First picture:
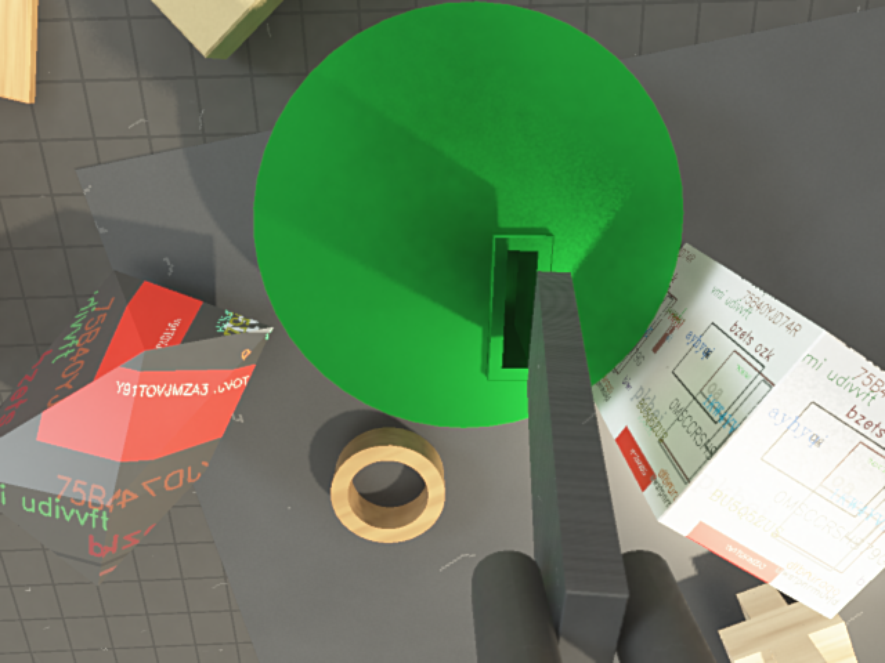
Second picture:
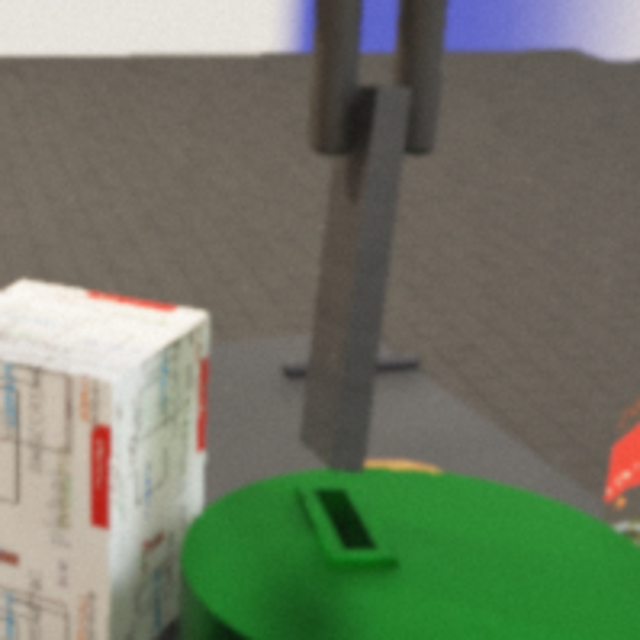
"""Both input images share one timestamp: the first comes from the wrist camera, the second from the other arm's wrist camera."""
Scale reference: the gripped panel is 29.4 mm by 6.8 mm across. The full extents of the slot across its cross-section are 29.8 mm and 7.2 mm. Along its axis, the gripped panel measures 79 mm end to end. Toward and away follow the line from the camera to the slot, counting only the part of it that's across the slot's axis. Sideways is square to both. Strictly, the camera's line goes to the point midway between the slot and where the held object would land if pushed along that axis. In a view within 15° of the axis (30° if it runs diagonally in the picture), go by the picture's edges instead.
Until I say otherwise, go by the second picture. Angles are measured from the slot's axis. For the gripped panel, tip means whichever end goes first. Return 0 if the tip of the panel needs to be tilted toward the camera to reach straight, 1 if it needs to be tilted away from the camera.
1
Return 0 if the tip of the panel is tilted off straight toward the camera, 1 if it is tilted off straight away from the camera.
0
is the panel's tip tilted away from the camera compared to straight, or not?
no
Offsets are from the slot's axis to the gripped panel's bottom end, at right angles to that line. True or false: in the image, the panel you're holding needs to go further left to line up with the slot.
False
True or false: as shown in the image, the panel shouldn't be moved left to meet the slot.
True
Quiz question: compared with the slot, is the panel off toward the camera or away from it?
Toward it
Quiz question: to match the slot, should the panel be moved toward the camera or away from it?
Away from it
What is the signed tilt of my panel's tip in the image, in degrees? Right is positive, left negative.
-3.0°
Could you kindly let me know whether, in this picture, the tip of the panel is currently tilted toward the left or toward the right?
The tip is tilted toward the left.
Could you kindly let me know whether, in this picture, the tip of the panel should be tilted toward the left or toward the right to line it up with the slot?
The tip should be tilted toward the right.
